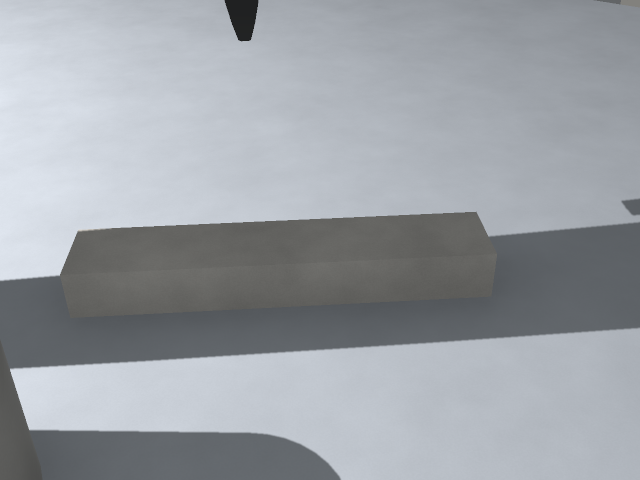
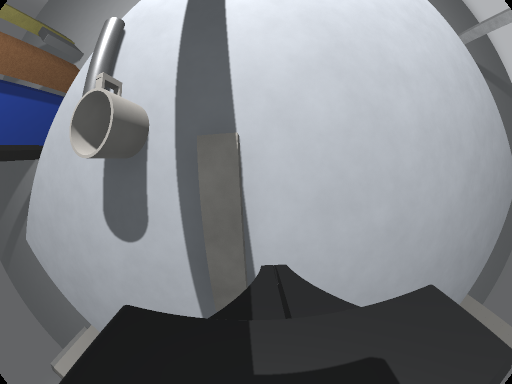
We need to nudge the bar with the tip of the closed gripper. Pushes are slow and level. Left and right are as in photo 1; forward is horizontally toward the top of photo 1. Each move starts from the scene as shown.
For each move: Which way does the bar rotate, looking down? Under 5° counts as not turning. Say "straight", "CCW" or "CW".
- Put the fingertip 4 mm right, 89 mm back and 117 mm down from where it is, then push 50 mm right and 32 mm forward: CCW
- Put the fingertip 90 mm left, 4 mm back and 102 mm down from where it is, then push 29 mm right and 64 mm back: CCW
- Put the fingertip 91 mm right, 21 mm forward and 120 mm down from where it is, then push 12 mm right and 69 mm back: CW
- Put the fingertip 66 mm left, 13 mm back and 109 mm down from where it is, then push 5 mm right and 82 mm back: CCW
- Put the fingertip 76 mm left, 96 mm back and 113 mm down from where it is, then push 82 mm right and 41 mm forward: CW
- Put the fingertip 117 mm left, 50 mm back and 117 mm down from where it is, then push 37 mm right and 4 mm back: straight
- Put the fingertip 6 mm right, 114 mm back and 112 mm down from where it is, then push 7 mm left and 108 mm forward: CW
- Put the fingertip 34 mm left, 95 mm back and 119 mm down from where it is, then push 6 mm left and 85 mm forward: CW
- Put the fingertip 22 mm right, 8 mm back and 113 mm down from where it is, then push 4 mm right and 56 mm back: CW
